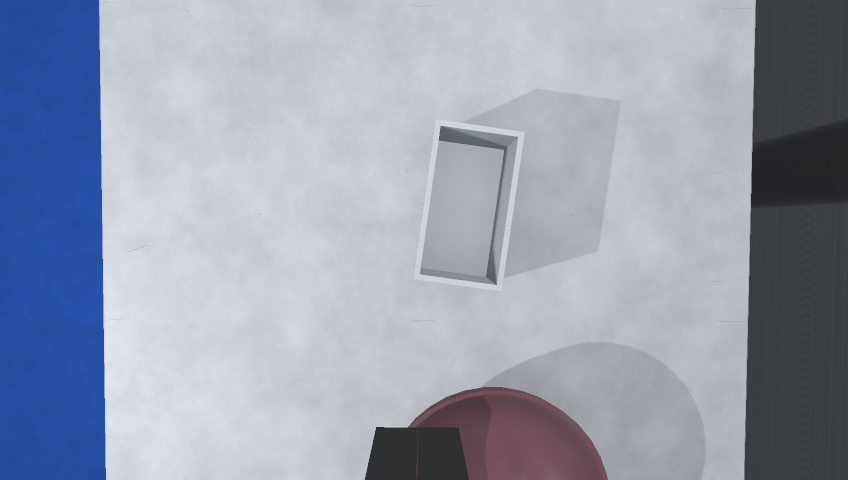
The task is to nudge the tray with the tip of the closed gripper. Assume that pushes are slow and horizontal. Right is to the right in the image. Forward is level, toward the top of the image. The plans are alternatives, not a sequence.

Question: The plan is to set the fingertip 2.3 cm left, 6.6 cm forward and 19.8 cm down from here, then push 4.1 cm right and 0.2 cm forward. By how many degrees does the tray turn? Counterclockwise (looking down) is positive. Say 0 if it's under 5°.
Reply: 19

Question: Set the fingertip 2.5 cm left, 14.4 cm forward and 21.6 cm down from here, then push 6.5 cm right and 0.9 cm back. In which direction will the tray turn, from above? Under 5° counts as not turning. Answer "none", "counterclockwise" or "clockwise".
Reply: clockwise

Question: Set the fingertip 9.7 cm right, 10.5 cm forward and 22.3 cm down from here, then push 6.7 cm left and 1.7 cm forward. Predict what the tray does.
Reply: It slides, and turns counterclockwise by about 50° (seen from above).

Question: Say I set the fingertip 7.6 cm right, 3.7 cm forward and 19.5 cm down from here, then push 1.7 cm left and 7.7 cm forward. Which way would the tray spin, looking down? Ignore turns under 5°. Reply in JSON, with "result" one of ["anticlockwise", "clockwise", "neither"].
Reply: {"result": "anticlockwise"}

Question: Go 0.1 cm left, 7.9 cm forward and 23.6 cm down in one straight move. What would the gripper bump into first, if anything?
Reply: The tray
